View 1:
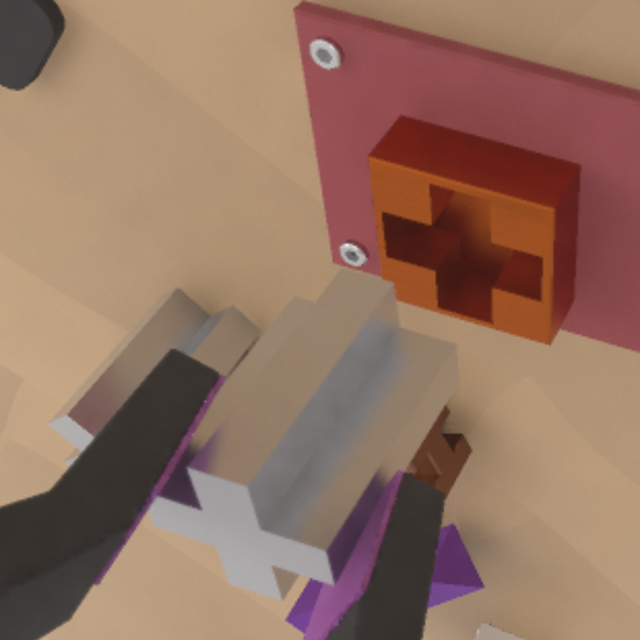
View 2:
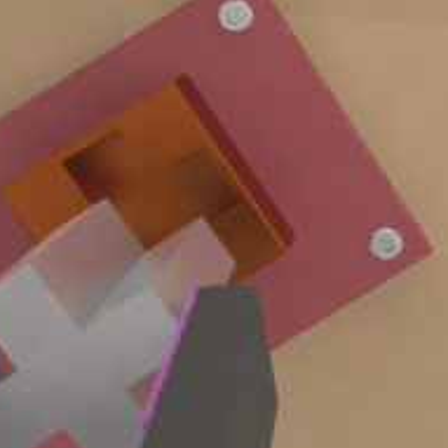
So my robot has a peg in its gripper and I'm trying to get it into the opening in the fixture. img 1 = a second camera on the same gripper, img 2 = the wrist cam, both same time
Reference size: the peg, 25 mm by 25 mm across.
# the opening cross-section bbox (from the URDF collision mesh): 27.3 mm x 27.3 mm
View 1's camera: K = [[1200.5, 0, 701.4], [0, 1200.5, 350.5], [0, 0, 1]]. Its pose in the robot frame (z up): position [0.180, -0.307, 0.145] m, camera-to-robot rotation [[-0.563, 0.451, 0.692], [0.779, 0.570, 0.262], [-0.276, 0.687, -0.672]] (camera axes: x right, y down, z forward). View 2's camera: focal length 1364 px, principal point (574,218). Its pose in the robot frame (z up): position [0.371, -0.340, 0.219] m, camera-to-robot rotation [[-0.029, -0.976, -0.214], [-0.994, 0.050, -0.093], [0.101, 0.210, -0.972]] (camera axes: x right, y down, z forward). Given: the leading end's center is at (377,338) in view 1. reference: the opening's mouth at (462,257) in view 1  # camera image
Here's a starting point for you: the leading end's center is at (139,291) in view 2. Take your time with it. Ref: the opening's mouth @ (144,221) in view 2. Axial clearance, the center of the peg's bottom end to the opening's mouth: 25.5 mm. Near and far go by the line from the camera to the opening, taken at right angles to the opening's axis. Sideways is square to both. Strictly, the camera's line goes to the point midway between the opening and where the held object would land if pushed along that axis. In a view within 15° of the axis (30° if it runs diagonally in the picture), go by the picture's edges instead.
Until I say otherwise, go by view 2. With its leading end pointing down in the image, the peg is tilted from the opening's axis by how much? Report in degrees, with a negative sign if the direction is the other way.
0.5
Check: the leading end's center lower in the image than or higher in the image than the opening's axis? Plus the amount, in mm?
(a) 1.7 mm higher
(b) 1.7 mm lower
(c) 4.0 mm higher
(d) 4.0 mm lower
d
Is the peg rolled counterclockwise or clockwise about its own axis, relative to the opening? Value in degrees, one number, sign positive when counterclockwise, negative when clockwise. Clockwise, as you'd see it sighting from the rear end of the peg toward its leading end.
1.2
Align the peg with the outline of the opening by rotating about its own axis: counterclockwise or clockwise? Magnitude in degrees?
clockwise, 1.2 deg
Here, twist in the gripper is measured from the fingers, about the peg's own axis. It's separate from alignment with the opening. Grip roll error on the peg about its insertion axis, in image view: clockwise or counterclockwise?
counterclockwise
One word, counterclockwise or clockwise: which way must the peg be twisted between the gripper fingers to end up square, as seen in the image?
clockwise
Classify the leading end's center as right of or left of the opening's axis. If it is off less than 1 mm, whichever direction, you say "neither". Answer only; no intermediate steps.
right
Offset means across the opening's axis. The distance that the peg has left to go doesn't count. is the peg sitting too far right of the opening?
yes
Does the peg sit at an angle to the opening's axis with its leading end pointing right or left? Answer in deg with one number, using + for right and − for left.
-0.8
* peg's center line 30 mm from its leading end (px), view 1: (265,498)
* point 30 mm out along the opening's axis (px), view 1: (377,389)
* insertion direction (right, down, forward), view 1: [0.28, -0.69, 0.67]
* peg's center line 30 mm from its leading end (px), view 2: (86,361)
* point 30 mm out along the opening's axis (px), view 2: (95,271)
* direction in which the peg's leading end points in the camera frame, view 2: [-0.12, -0.20, 0.97]
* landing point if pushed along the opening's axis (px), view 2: (175,246)
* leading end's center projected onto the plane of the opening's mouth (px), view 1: (451,228)
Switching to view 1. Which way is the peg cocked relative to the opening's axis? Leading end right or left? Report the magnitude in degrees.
right, 0.9 deg
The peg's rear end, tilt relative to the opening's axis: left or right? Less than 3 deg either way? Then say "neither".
neither
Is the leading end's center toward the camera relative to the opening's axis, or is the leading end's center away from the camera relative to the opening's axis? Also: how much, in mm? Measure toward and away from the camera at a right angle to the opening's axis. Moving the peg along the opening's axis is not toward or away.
toward, 4.3 mm
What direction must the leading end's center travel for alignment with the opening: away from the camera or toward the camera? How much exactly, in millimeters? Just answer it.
away, 4.3 mm
